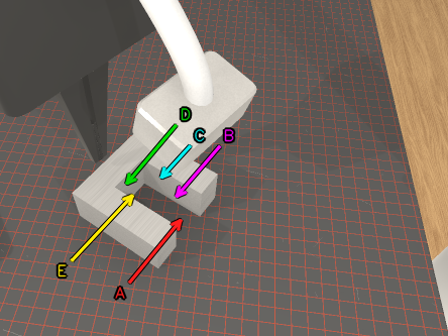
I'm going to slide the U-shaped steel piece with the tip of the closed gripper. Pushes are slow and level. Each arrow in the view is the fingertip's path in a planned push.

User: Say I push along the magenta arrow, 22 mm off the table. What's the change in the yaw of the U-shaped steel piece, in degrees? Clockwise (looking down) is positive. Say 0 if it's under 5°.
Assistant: 24
